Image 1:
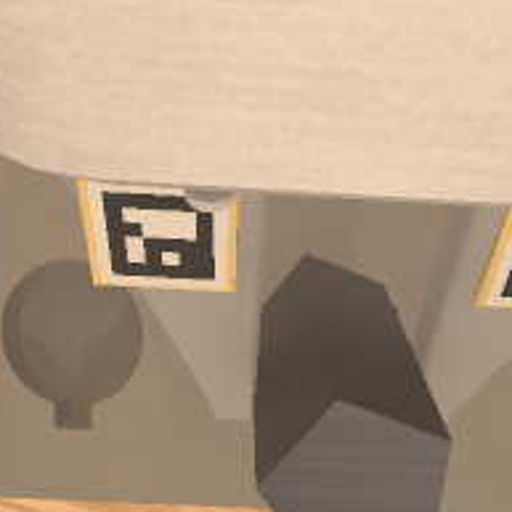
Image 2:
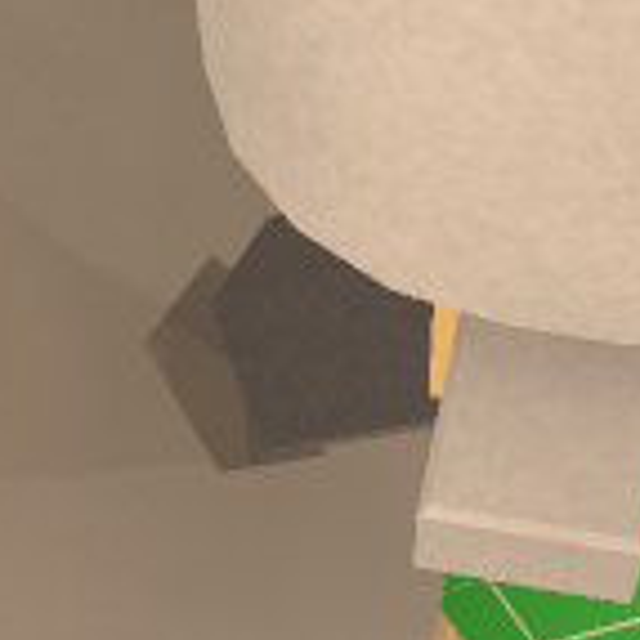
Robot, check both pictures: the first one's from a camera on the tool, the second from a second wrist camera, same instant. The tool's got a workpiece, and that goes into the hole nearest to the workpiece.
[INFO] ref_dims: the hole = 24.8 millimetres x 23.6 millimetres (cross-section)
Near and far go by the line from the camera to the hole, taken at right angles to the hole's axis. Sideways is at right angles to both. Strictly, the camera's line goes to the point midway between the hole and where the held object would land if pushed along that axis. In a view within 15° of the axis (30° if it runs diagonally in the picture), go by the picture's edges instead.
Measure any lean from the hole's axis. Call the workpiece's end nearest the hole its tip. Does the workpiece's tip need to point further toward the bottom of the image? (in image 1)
Yes
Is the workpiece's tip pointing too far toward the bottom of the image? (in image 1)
No
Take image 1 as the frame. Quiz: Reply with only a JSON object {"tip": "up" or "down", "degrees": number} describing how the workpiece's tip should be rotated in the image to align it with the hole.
{"tip": "down", "degrees": 18}
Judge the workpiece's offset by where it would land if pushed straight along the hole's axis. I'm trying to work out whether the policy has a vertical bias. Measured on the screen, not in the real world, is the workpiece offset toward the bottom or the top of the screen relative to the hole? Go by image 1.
Top
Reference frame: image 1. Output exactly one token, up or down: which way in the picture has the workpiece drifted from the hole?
up
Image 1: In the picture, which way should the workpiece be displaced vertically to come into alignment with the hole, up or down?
Down
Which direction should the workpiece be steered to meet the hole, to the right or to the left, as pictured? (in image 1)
It should be steered to the right.
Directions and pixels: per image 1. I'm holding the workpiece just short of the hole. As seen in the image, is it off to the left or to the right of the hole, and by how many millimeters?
To the left, 4.9 mm
